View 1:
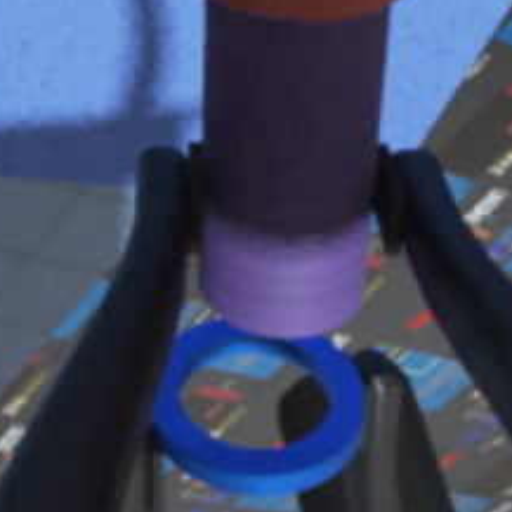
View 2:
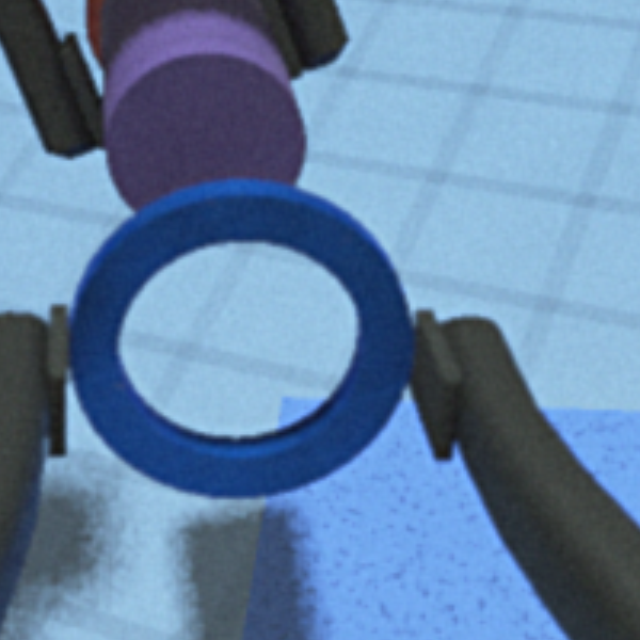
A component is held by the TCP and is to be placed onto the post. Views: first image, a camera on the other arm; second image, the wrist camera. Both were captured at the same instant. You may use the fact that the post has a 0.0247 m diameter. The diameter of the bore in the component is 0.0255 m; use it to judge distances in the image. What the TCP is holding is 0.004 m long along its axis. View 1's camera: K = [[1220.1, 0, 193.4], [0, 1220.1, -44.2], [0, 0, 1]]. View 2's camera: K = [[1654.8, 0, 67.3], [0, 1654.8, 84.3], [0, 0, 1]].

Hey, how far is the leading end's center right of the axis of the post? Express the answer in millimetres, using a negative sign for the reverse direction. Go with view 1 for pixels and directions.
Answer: -3.0
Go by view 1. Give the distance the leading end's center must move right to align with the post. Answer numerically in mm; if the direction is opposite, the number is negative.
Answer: 3.0
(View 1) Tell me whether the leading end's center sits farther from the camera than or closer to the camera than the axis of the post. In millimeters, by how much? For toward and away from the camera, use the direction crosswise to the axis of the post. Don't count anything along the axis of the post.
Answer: farther, 8.8 mm
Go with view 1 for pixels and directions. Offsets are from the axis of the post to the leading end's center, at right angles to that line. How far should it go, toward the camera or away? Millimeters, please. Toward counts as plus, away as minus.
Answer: +8.8 mm
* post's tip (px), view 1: [280, 280]
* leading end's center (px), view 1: [255, 388]
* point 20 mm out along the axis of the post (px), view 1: [274, 383]
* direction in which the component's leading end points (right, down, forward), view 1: [0.02, -0.91, -0.41]
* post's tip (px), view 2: [205, 147]
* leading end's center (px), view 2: [237, 333]
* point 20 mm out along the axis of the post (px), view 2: [218, 216]
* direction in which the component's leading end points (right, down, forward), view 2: [0.01, -0.35, 0.94]
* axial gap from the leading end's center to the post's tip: 29.9 mm
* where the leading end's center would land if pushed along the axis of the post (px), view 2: [216, 216]
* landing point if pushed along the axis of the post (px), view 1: [263, 241]
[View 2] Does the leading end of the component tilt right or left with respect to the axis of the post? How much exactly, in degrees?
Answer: 0°
